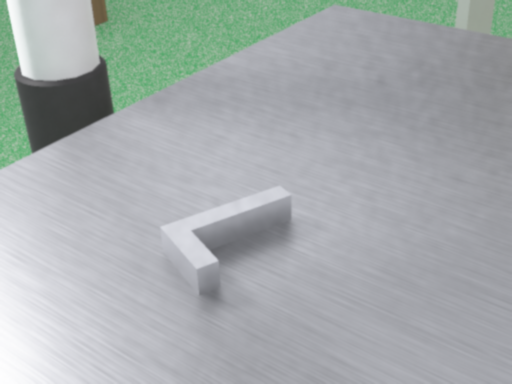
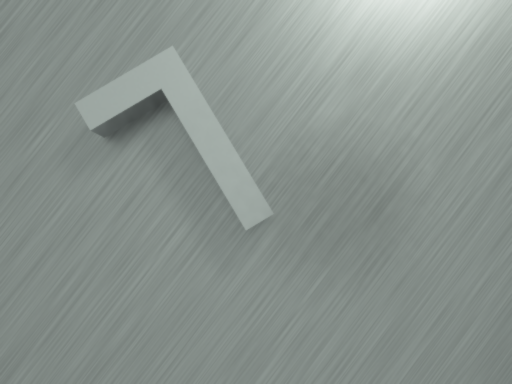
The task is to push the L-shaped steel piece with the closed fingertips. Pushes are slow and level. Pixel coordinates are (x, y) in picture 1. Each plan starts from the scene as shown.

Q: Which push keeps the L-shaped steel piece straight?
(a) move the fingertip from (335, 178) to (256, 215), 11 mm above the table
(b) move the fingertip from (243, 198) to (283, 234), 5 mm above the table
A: (a)

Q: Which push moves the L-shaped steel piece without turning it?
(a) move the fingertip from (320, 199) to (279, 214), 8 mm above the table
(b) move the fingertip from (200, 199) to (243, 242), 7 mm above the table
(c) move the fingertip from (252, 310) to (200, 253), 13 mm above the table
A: (a)

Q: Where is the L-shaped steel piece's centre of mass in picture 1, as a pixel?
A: (219, 233)

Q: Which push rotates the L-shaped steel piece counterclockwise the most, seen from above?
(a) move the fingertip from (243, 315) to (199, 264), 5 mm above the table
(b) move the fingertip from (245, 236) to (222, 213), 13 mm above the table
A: (b)

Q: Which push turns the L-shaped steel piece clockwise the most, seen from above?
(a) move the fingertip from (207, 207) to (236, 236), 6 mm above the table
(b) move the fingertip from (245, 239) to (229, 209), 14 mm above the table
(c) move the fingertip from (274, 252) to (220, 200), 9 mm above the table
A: (a)
